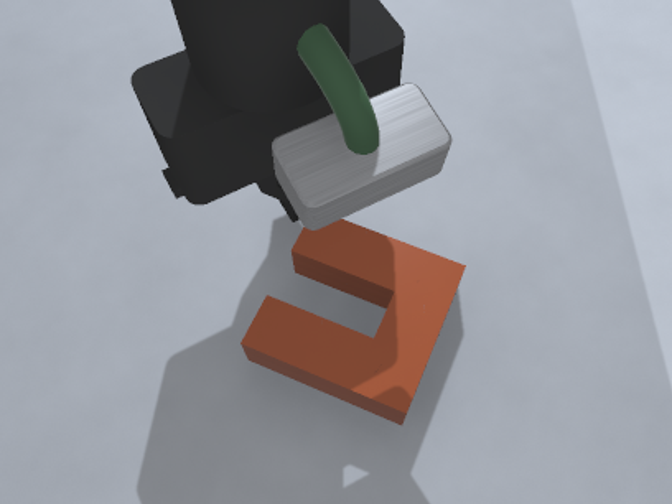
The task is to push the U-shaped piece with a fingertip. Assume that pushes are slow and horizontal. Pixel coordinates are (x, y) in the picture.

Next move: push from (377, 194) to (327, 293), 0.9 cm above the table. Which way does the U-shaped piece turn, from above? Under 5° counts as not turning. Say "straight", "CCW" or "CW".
CCW

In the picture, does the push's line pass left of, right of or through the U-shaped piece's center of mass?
Left of it

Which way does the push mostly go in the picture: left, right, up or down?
down
